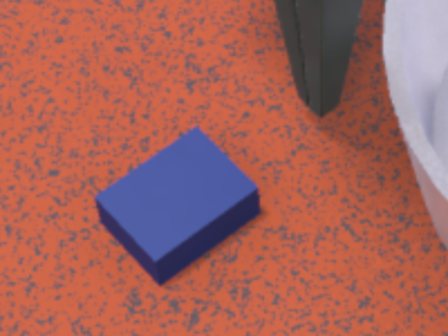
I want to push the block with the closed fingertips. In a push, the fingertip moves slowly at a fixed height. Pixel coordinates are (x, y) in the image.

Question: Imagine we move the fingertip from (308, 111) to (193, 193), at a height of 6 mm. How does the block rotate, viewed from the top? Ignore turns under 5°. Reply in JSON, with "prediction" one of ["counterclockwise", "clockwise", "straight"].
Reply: {"prediction": "straight"}
